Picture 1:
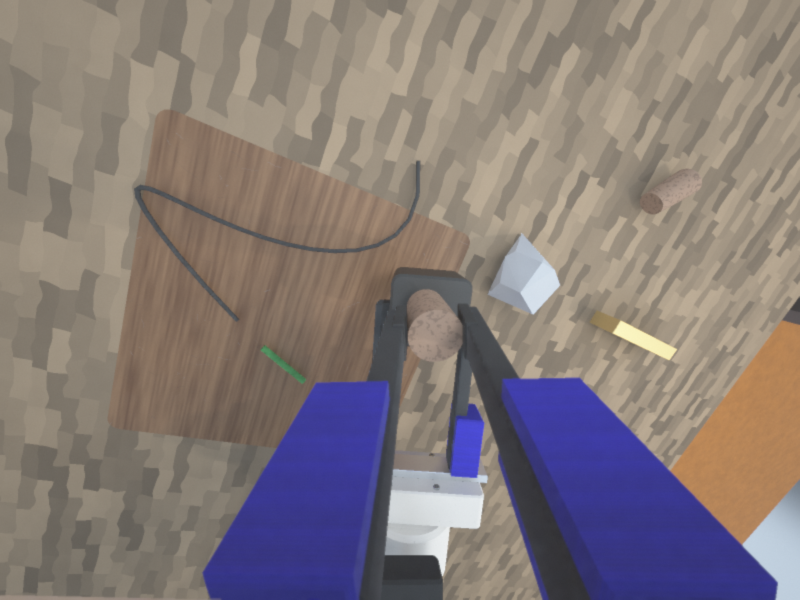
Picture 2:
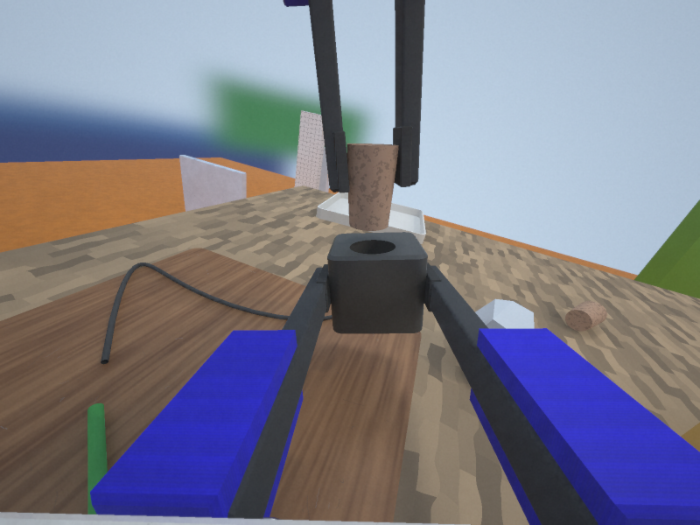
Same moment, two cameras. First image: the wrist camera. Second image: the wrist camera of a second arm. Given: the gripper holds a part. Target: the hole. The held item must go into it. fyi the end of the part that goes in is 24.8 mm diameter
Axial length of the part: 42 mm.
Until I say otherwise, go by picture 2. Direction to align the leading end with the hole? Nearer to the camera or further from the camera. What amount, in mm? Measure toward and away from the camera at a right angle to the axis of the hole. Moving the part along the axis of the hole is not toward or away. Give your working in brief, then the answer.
Picture 2: leading end at [368, 224], hole at [372, 246]
Picture 1: leading end at [425, 307], hole at [425, 323]
Let g be the gap along the axis, d the offset away from picture 2's camera, and s the offset to the right in picture 2
s ≈ -2.1 mm
In picture 2 it looks 12.8 mm out along the axis: 0.95 g + 0.31 d = 12.8
In picture 1 it looks -9.4 mm out along the axis: 0.29 g - 0.91 d + 0.31 s = -9.4
Solving: g = 9.4 mm, d = 12.6 mm
So: nearer, 12.6 mm

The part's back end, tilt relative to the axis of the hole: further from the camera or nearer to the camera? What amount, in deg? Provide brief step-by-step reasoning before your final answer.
If it were straight, the part would be seen about 77° from end-on
It's seen about 72° from end-on
Its back end leans 77 - 72 = 5° nearer to the camera, so its leading end points further from the camera
So: nearer, 5°

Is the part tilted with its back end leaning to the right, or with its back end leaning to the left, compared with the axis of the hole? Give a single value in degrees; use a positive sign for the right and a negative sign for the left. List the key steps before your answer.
Leading end at [368, 224]
30 mm back along its center line: [371, 169]
If it were straight, that would be at [367, 169]
The difference has a component of 3.5 px to the right
At about 1.88 px/mm, that's 3.5 / 1.88 = 1.9 mm
Its back end leans asin(1.9 / 30) = 4° that way, so its leading end points to the left
So: +4
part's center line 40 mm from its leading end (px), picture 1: [435, 334]
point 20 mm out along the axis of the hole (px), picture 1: [427, 333]
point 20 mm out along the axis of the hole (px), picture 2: [372, 209]
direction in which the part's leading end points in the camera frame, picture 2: [-0.02, 0.89, 0.46]
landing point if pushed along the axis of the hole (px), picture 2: [368, 239]
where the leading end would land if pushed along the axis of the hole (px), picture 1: [424, 304]

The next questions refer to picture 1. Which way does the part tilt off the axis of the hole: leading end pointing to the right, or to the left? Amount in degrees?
left, 2°

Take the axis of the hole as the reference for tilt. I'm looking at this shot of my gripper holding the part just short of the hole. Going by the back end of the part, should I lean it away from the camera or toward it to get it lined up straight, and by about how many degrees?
Toward the camera, 6°

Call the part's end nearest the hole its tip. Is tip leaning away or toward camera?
toward
